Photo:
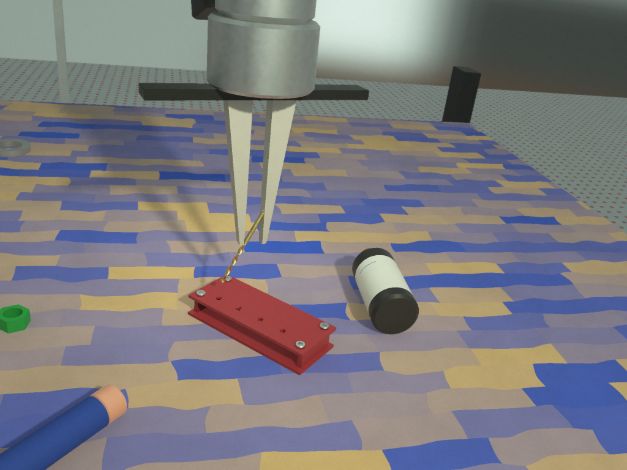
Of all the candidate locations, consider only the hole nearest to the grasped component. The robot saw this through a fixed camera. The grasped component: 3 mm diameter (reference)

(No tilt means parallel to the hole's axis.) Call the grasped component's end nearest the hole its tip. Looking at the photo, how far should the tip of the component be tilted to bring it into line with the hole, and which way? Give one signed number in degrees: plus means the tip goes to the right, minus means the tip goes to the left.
27.3°
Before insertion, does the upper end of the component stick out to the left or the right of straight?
right
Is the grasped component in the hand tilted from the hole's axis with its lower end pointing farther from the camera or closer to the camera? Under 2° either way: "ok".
Closer
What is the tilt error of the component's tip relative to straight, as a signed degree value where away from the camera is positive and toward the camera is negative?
-15.5°
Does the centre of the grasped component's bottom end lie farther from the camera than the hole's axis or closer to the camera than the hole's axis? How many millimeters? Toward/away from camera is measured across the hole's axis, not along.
Farther, 1.4 mm
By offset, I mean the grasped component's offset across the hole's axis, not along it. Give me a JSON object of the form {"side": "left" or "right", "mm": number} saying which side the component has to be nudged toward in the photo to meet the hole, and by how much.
{"side": "left", "mm": 1.5}
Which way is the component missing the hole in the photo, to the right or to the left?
It's missing it to the right.
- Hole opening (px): [218, 298]
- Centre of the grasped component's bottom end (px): [221, 281]
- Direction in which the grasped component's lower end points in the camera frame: [-0.52, 0.85, 0.10]
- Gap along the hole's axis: 11.6 mm
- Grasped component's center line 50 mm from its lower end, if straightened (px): [225, 209]
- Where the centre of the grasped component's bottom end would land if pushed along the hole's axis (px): [221, 296]
